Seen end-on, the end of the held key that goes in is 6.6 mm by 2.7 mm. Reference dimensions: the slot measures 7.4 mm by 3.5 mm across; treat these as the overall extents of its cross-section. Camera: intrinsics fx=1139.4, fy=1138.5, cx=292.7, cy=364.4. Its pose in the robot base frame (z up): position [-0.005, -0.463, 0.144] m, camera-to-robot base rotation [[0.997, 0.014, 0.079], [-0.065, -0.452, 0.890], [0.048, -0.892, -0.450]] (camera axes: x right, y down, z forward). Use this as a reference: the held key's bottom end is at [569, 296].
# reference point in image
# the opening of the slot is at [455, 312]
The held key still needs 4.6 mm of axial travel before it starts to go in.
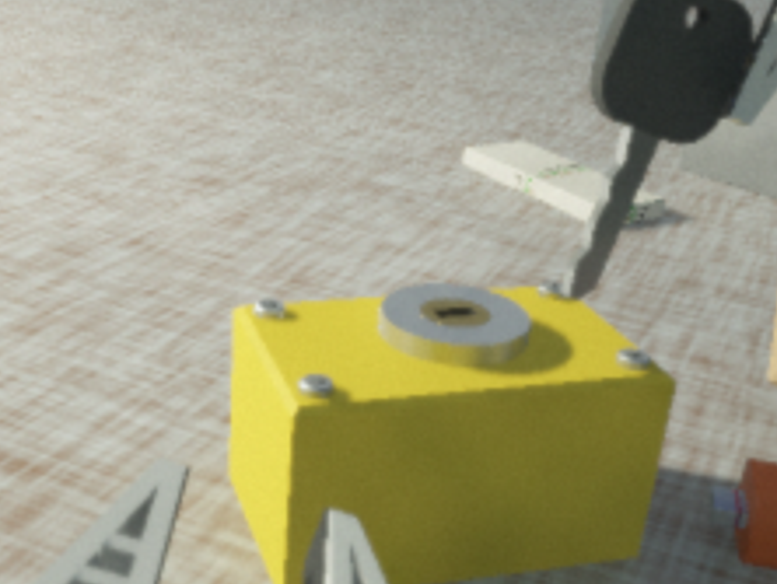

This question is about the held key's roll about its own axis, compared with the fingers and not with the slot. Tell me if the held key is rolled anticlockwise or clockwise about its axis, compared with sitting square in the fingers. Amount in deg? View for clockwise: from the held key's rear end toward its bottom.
Can't tell exactly from this view: somewhere between 7° anticlockwise and 49° anticlockwise. I'd look again from closer, or from another side.
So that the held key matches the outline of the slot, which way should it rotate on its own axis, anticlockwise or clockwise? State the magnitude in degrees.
Can't tell exactly from this view: somewhere between 18° clockwise and 24° anticlockwise. I'd look again from closer, or from another side.
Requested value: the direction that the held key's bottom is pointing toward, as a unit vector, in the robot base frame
[-0.31, -0.17, -0.94]
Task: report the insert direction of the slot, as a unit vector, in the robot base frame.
[0.00, 0.00, -1.00]
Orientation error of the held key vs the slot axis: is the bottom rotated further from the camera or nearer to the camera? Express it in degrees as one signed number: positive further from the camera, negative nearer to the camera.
-15
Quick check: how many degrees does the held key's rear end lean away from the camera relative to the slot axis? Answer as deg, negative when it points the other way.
15
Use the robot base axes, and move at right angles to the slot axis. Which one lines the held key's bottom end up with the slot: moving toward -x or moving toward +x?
-x
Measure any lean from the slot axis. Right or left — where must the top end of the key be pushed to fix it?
It must be pushed to the left.
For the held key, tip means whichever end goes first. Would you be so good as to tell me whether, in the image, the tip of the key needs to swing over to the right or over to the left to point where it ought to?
It needs to swing 14° over to the right.
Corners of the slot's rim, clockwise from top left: [432, 310], [470, 307], [478, 315], [439, 318]
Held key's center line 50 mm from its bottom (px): [692, 14]
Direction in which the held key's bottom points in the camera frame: [-0.34, 0.91, 0.25]
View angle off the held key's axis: 84°
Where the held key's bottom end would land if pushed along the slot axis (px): [565, 321]
